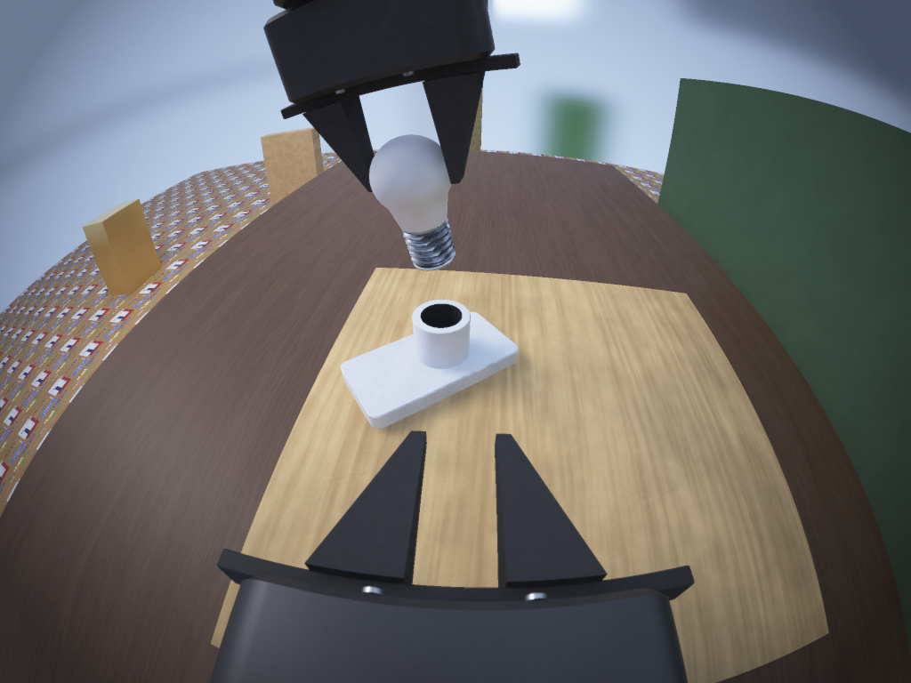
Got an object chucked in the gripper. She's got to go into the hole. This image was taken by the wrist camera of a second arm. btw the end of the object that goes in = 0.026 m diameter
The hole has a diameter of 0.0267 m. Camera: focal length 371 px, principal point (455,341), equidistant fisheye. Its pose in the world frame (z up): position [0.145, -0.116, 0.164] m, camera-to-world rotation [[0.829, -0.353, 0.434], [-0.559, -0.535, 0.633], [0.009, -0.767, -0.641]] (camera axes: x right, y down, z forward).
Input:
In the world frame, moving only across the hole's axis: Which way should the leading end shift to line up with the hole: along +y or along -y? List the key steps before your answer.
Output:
Move right ≈ 3.5 mm, along [0.86, -0.52, 0.00]
Move to the far side ≈ -1.5 mm, along [0.52, 0.86, 0.00]
y: 3.5 × -0.52 + -1.5 × 0.86 = -3.1 mm
Answer: -y
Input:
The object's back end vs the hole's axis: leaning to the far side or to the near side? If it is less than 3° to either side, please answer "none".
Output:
near side
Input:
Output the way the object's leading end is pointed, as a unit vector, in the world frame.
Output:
[0.23, -0.01, -0.97]
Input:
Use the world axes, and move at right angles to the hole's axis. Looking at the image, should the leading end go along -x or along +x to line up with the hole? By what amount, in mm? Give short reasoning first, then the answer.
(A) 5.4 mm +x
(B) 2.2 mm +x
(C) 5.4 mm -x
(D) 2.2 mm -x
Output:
Move right ≈ 3.5 mm, along [0.86, -0.52, 0.00]
Move to the far side ≈ -1.5 mm, along [0.52, 0.86, 0.00]
x: 3.5 × 0.86 + -1.5 × 0.52 = 2.2 mm
Answer: B
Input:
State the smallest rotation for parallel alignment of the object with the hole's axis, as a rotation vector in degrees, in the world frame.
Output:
[1, 13, 0]
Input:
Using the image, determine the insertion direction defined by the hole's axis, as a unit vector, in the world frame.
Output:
[0.00, 0.00, -1.00]
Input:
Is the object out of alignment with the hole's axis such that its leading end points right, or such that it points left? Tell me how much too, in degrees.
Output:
right, 12°
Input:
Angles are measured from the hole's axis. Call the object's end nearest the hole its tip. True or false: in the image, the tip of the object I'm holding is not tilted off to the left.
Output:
True
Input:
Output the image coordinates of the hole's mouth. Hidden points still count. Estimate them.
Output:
(441,315)
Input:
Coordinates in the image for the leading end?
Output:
(434,258)
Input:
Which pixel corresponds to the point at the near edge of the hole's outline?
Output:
(441,328)
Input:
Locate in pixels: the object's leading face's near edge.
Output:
(434,270)
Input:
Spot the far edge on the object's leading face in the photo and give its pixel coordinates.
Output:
(433,248)
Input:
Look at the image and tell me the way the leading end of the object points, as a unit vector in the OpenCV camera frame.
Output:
[0.19, 0.67, 0.71]
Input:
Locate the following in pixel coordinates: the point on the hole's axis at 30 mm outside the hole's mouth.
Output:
(440,274)
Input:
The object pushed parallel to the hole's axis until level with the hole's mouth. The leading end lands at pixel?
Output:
(435,314)
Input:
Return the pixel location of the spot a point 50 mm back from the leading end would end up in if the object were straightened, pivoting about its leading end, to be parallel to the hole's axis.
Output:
(432,174)
